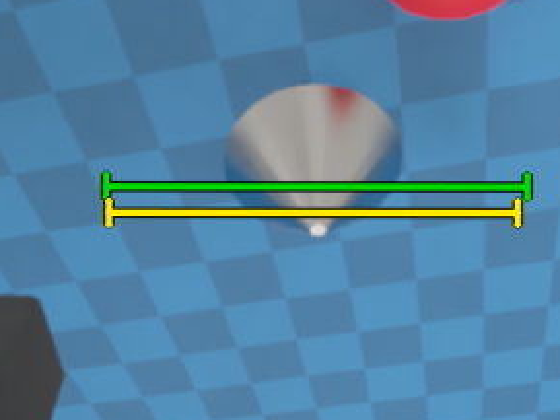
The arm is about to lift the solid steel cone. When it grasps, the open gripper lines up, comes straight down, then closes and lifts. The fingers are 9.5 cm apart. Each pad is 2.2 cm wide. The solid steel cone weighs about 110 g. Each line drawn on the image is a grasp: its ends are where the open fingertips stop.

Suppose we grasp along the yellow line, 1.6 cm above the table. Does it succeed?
No.
